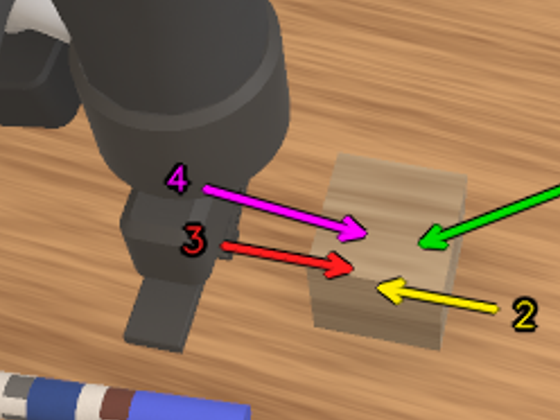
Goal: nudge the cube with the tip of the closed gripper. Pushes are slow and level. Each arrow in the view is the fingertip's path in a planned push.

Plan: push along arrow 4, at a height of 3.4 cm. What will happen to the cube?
It slides along with almost no turn.
